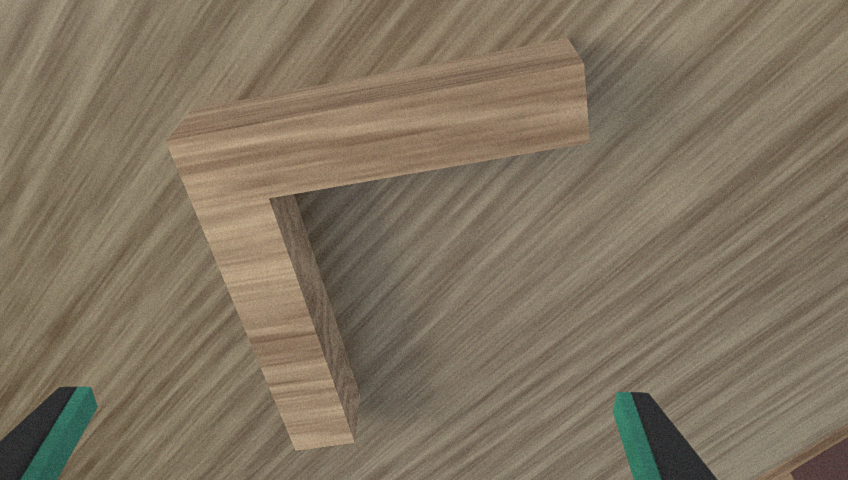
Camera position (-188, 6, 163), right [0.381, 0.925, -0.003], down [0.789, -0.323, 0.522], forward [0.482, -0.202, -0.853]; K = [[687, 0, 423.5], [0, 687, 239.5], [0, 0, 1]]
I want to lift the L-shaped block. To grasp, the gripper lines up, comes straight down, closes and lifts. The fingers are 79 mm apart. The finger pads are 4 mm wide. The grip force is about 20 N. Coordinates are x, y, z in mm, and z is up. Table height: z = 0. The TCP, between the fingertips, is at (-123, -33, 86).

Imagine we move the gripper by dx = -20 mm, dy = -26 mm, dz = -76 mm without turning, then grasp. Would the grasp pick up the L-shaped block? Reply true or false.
false

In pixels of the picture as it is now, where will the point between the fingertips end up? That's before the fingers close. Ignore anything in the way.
(251, 144)

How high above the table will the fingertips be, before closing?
10 mm
